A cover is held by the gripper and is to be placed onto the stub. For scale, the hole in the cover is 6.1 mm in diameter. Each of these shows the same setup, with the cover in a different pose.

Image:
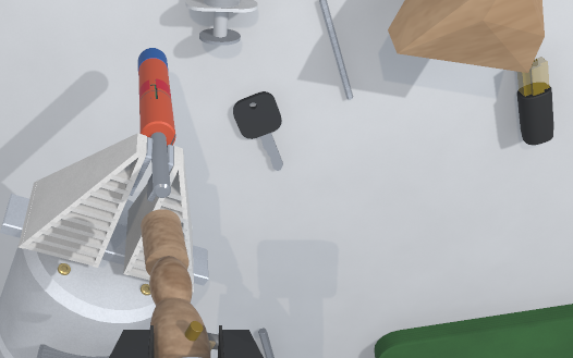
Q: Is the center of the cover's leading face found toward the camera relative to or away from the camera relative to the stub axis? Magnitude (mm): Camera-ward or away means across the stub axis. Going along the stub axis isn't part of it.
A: 0 mm
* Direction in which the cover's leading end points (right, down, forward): [-0.14, -0.64, 0.76]
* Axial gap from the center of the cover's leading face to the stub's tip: 16 mm

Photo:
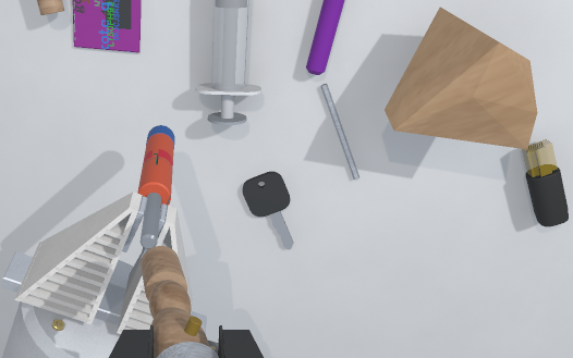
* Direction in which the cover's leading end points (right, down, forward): [-0.15, -0.39, 0.91]
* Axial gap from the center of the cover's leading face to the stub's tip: 12 mm

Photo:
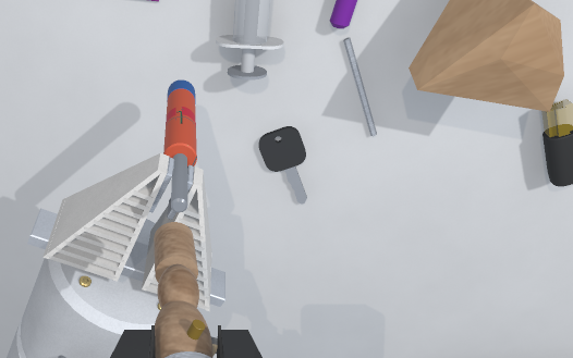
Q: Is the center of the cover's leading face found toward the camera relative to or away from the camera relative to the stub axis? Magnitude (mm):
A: Toward, 2 mm
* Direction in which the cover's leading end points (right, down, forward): [-0.07, -0.56, 0.83]
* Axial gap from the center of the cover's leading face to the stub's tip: 20 mm

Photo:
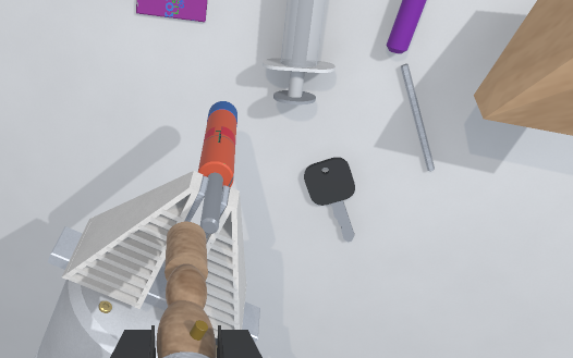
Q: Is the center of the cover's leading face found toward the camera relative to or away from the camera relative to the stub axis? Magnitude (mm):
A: Away, 4 mm
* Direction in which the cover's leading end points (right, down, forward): [0.00, -0.56, 0.83]
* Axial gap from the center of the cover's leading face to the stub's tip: 1 mm

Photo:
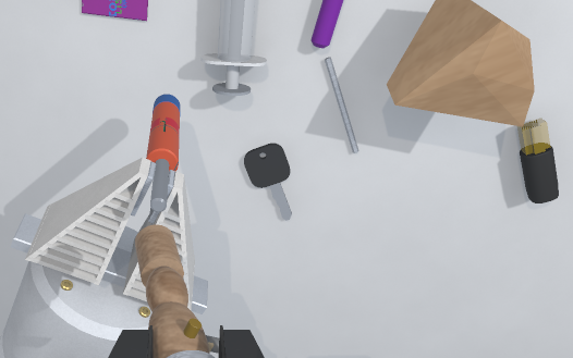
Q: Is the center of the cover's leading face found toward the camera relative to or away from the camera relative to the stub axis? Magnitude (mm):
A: Toward, 1 mm
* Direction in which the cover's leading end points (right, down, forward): [-0.18, -0.54, 0.82]
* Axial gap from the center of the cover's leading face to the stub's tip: 24 mm

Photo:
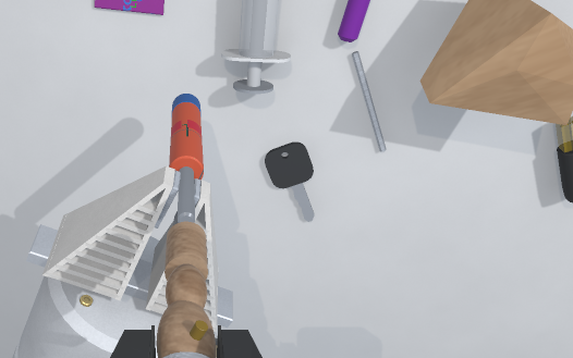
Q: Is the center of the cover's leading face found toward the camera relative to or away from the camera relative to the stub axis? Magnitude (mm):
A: 0 mm
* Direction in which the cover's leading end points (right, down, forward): [0.00, -0.56, 0.83]
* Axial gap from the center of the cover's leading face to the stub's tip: 9 mm

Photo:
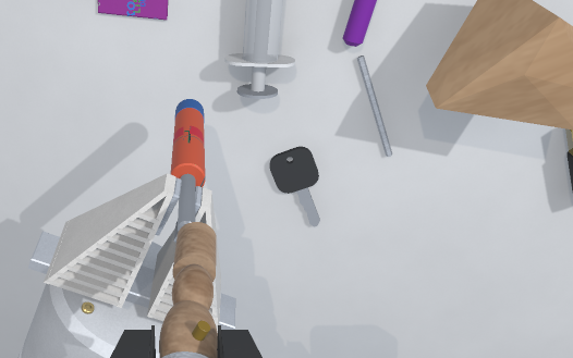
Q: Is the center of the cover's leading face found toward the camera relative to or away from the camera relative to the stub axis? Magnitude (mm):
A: Toward, 2 mm
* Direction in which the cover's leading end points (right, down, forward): [0.06, -0.56, 0.83]
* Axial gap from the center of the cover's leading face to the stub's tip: 7 mm

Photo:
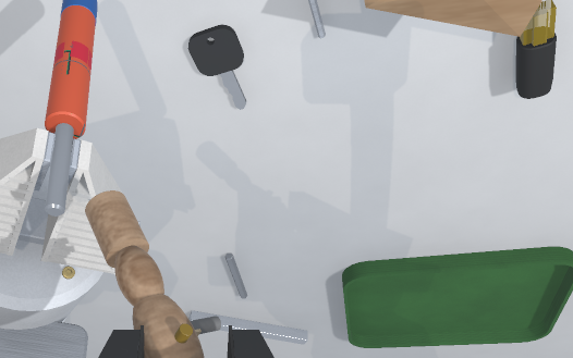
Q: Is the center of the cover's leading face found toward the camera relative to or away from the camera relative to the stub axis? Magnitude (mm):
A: Toward, 9 mm
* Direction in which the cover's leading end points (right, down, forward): [-0.41, -0.75, 0.52]
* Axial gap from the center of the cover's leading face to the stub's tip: 2 mm
